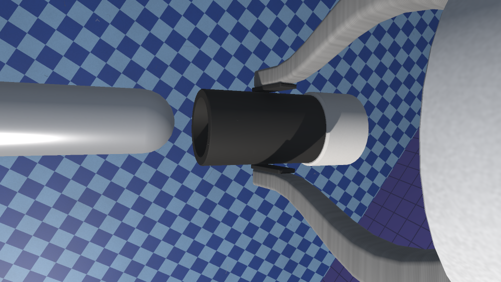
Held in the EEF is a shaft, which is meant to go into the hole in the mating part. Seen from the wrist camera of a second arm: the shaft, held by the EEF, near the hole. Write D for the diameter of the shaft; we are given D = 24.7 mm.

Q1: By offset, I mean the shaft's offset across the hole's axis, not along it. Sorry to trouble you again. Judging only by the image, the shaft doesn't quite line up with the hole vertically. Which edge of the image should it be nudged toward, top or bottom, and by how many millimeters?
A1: Bottom, 2.1 mm
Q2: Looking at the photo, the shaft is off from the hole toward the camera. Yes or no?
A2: Yes
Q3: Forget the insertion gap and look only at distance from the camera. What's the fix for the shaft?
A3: Move it away from the camera.
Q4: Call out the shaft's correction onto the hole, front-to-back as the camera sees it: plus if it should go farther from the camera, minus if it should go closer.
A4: +2.9 mm
